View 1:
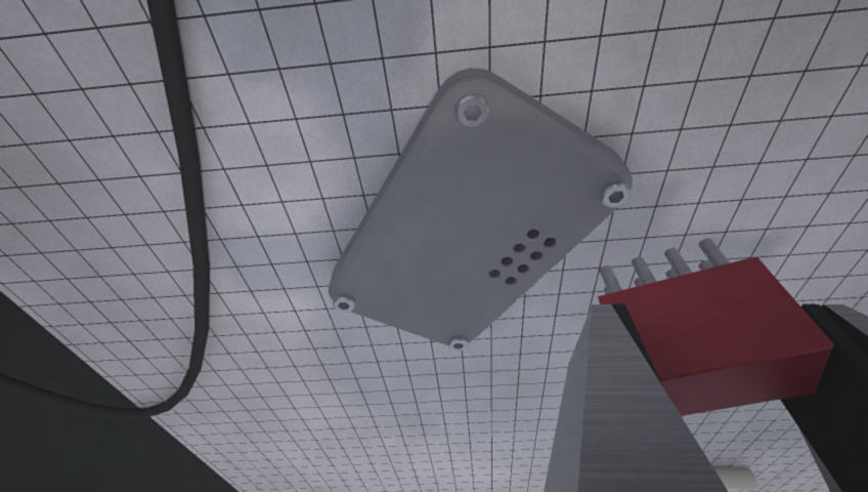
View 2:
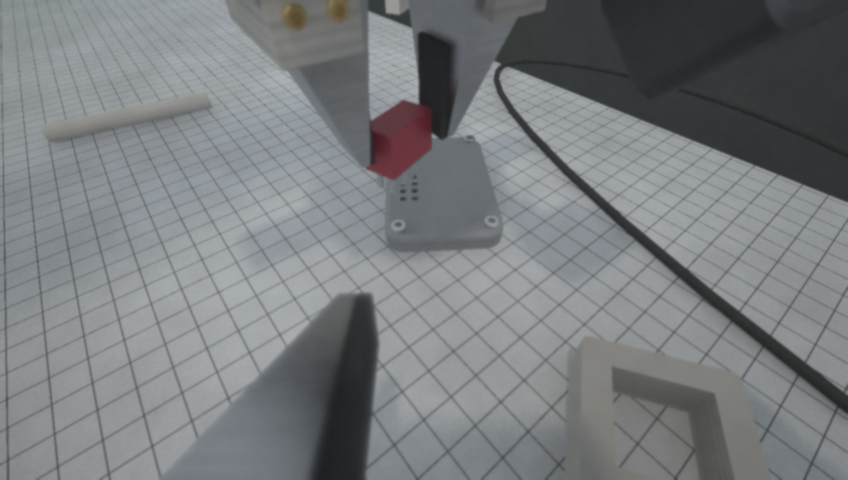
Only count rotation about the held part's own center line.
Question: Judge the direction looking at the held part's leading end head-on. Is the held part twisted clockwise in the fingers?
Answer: Yes
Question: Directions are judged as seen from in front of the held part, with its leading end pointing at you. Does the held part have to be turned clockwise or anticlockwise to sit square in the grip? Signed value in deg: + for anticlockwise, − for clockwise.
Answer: 23
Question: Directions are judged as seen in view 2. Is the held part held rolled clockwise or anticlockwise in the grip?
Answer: Anticlockwise
